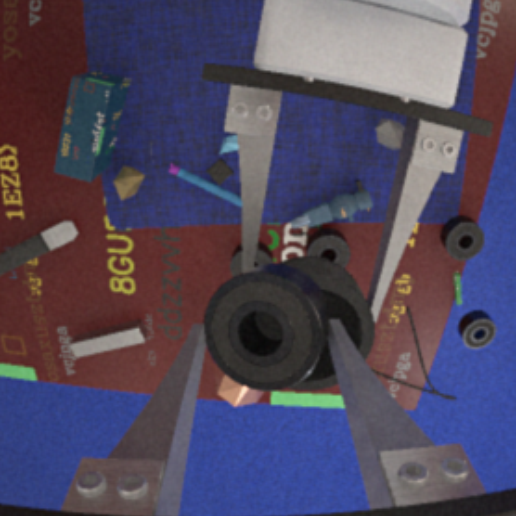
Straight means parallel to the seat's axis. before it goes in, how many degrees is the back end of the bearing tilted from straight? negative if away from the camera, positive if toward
+13°

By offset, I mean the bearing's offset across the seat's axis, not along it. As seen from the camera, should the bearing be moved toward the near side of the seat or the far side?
far

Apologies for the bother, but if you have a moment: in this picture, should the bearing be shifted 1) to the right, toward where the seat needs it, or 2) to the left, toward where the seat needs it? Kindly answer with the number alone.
1

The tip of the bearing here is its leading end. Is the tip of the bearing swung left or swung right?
It's swung right.

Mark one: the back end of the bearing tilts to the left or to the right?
left

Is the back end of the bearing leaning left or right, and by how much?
Left, 16°
